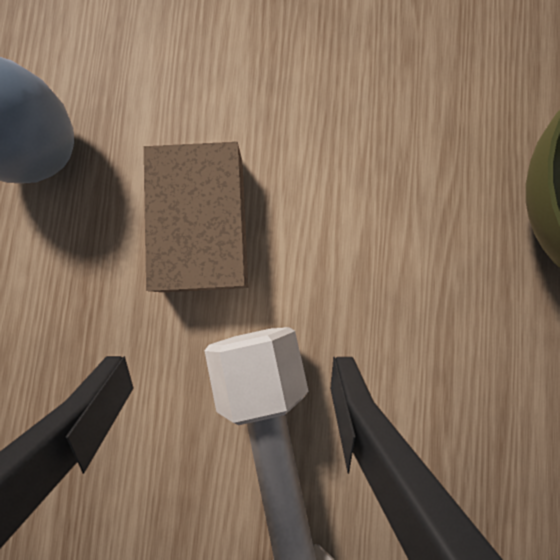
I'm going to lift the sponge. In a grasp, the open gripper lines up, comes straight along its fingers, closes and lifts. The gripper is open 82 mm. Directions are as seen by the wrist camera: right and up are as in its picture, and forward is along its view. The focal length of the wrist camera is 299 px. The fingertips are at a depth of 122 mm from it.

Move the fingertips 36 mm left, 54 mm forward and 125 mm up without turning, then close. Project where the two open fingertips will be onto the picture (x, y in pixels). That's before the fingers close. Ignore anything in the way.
(115, 131) and (255, 131)

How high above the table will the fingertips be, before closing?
45 mm

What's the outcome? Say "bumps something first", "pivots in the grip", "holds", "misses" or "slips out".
misses

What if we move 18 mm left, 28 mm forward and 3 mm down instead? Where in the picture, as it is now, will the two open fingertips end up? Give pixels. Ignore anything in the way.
(122, 360) and (286, 360)

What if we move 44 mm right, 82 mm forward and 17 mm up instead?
(254, 310) and (375, 310)

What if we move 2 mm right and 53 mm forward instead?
(178, 344) and (318, 344)

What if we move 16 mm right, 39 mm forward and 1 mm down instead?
(196, 351) and (349, 351)
